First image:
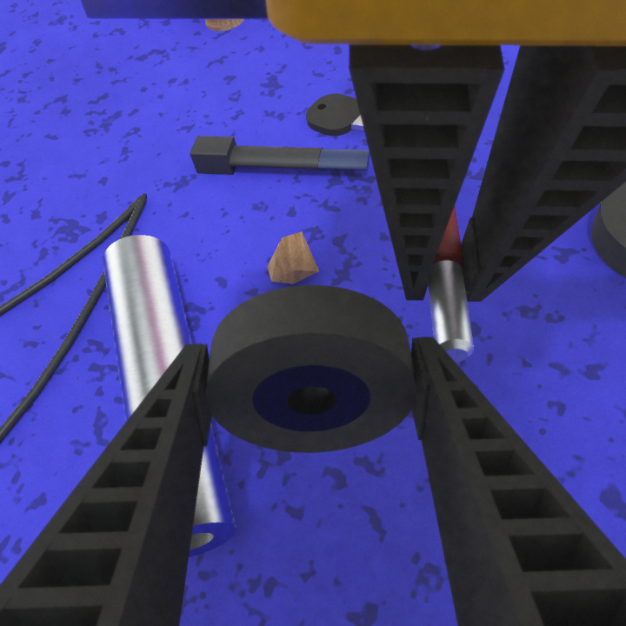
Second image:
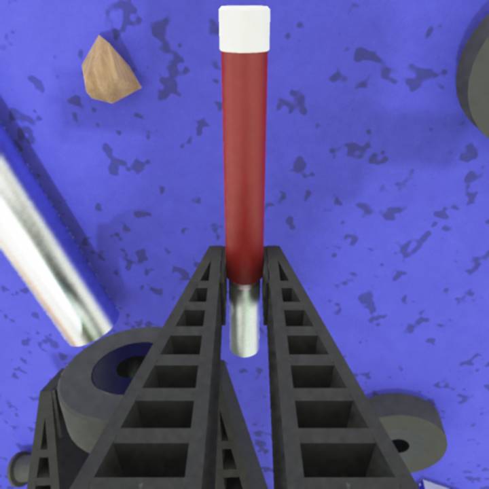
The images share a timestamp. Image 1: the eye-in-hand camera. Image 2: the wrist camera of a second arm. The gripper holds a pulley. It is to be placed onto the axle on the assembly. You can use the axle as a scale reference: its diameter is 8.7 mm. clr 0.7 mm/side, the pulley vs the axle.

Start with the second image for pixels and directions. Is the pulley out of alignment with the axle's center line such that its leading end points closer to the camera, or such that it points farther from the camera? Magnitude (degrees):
6 degrees farther
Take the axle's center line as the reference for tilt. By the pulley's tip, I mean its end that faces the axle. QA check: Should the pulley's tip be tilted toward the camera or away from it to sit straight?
The tip should be tilted 6° toward the camera.
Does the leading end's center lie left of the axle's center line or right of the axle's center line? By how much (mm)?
33 mm left
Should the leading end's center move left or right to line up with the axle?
right
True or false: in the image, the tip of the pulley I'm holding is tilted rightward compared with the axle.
False
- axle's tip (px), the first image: (455, 355)
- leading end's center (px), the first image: (310, 351)
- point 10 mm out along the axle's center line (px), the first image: (460, 394)
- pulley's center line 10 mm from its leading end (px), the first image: (311, 389)
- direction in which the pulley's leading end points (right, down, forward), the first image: [-0.03, -0.74, 0.67]
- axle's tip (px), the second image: (244, 350)
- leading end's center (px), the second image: (133, 366)
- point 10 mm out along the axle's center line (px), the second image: (244, 375)
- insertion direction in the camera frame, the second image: [0.00, -0.88, -0.48]
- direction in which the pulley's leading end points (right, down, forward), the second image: [-0.07, -0.91, -0.40]
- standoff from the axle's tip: 2 mm
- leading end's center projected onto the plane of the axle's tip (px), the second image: (132, 360)
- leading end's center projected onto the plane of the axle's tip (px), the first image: (310, 342)
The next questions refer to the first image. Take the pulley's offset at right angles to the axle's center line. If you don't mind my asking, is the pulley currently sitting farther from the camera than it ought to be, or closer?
closer
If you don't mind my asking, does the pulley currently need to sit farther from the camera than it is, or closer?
farther
